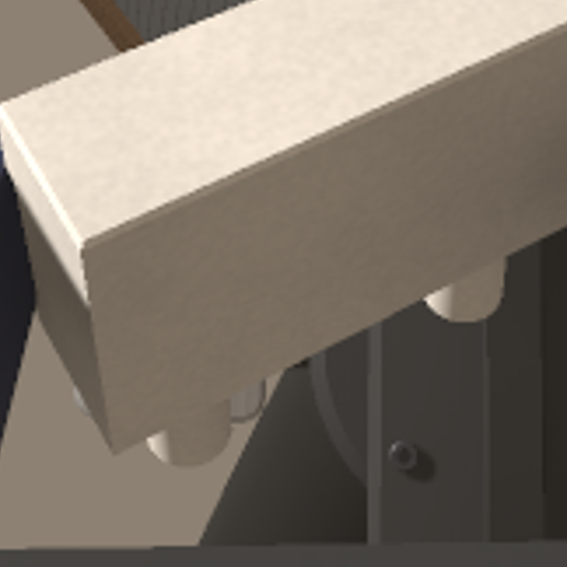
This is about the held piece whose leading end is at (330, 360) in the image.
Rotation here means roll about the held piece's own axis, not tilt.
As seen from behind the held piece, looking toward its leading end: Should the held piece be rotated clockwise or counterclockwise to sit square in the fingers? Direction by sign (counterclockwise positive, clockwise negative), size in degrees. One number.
-30
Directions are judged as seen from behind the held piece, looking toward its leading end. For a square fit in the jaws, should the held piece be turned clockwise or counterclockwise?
Clockwise
